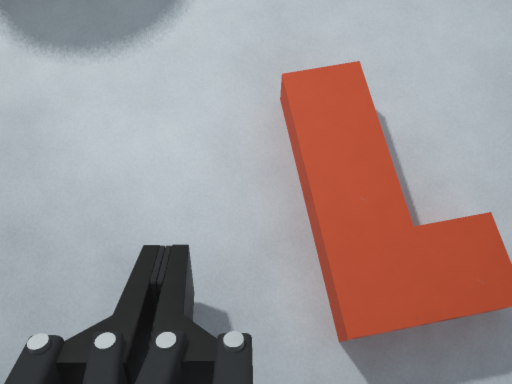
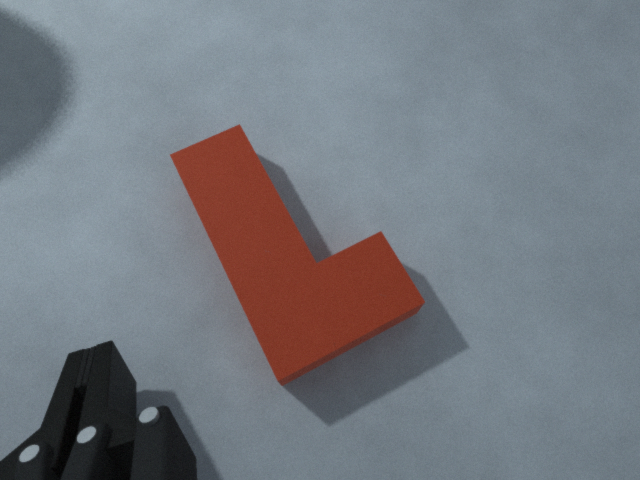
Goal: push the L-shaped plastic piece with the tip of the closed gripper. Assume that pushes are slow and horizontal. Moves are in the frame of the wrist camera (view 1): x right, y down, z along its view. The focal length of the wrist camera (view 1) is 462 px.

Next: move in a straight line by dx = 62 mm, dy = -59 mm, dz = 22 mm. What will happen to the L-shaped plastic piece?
It slides, and turns clockwise by about 25° (seen from above).

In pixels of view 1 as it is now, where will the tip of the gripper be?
(355, 94)
